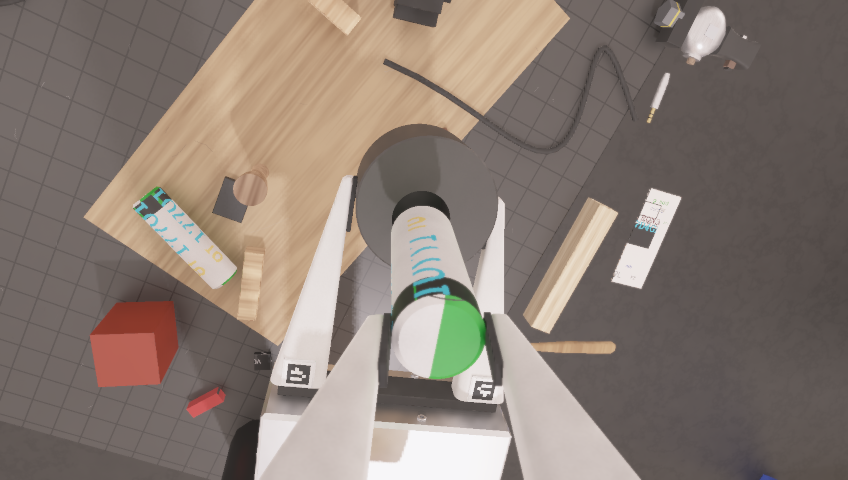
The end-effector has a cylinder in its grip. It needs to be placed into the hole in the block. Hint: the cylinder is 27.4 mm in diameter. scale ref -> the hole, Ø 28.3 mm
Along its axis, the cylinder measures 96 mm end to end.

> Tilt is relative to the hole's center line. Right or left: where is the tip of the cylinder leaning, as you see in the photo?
right
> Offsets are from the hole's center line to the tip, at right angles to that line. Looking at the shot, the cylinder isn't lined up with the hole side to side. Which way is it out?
Left
